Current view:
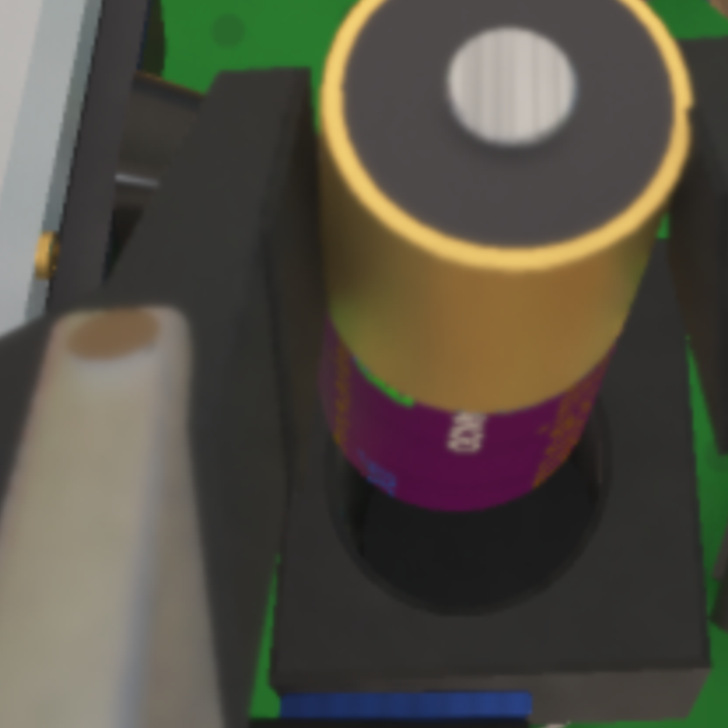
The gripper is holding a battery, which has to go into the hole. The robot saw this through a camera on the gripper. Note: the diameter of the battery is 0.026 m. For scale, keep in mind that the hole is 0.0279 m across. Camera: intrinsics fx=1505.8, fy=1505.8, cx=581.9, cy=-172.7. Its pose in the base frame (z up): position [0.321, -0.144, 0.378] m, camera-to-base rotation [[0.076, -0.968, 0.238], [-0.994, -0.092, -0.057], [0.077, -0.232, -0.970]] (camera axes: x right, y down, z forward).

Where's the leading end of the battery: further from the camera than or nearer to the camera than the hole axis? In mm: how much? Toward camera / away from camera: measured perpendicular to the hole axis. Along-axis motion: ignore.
2.7 mm further

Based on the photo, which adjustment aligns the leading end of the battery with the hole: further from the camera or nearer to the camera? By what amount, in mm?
2.7 mm nearer

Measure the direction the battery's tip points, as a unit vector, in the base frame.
[-0.46, 0.03, -0.89]

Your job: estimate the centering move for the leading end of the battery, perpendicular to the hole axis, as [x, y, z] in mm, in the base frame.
[-2.4, -0.4, 1.1]

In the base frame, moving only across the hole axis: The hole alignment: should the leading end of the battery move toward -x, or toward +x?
-x

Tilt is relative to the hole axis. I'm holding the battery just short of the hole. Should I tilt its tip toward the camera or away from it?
Away from the camera.

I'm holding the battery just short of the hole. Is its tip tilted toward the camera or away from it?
Toward the camera.

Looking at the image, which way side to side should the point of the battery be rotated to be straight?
Right

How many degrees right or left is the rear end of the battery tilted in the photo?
7.0° right.

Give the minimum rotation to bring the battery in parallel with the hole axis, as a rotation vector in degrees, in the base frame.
[-6, -3, 3]

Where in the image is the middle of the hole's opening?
(468, 456)

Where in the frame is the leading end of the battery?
(458, 367)

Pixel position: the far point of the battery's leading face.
(440, 240)

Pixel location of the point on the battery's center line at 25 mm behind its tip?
(480, 250)

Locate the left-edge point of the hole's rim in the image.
(333, 481)

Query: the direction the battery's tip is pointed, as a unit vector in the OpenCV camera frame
[-0.13, 0.65, 0.75]

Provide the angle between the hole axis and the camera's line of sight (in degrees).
15.5

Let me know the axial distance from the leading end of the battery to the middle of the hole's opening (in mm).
19.5

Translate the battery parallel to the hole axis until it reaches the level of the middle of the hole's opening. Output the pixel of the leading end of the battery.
(466, 429)

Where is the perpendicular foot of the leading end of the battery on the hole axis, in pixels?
(460, 396)
